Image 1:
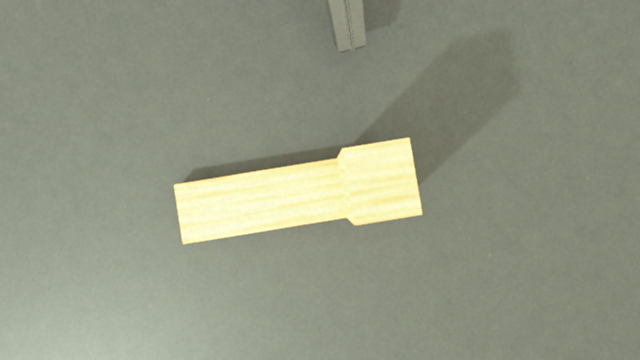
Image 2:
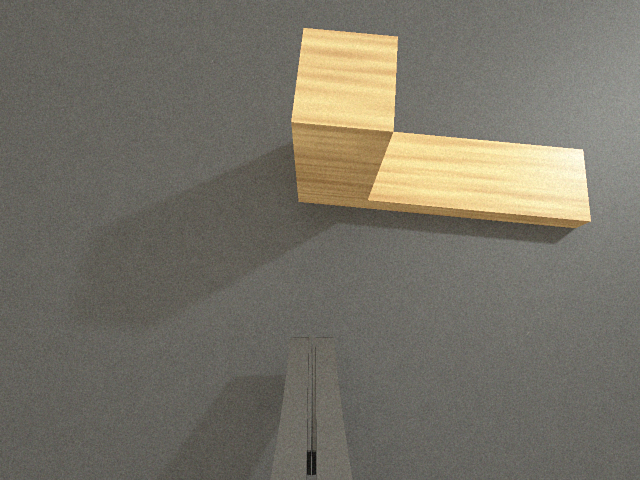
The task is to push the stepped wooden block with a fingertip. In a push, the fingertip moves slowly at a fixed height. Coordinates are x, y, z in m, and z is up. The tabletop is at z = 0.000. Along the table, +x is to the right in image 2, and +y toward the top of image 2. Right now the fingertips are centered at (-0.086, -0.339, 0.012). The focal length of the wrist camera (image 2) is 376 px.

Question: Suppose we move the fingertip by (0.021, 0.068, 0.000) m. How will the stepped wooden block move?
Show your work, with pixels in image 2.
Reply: The push goes from (312, 346) to (364, 173).
In image 2, it goes mostly up.
The center of mass is at (388, 150). Projected to the push's height, it's at (383, 162).
The push's line passes left of the center of mass.
Pushing up, left of the center of mass, turns it clockwise.
Answer: It slides, and turns clockwise by about 5° (seen from above).

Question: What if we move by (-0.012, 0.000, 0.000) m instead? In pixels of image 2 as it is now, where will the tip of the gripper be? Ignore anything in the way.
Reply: (279, 346)
